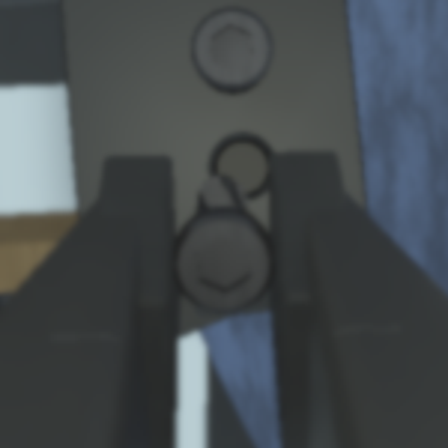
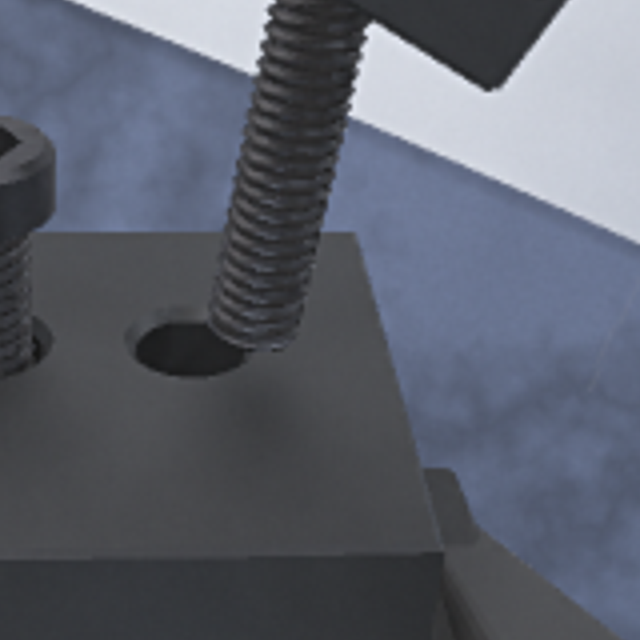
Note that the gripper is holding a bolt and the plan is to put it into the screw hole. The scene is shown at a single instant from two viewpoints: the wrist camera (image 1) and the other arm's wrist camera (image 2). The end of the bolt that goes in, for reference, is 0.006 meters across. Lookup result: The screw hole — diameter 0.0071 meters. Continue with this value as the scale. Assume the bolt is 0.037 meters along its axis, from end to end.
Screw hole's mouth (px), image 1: [242, 166]
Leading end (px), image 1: [221, 198]
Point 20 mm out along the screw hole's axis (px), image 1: [243, 165]
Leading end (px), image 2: [250, 328]
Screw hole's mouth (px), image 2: [190, 340]
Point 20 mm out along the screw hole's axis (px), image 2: [198, 54]
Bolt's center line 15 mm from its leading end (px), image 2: [298, 112]
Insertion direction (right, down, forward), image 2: [-0.01, 0.84, 0.54]
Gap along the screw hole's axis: 3 mm
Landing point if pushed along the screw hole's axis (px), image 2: [248, 364]
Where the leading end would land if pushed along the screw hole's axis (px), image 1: [222, 197]
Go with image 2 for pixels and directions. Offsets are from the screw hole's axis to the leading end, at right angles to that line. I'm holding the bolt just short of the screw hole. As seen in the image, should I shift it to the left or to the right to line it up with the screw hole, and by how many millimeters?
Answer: To the left, 4 mm
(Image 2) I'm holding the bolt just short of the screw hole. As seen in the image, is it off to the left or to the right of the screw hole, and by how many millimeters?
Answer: To the right, 4 mm
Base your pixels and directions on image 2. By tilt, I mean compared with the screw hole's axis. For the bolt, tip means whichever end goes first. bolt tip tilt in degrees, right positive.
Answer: -8
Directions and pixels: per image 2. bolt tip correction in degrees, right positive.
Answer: 8
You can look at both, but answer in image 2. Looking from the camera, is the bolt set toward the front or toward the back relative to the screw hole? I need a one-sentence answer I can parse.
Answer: It is set toward the front.
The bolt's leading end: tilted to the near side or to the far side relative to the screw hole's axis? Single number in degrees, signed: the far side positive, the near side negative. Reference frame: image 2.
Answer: -1
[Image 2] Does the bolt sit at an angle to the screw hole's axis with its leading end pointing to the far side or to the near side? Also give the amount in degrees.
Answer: 1° to the near side
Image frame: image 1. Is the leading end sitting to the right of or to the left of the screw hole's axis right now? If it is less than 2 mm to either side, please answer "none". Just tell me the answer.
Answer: Left
